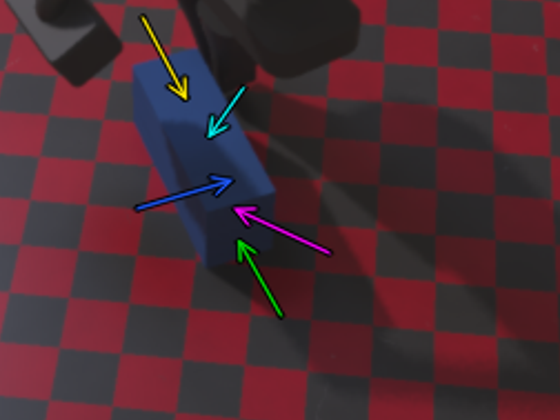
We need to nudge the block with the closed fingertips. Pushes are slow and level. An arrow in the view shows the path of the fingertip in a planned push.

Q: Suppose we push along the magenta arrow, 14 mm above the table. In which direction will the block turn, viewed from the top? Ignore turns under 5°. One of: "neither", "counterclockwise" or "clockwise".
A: clockwise
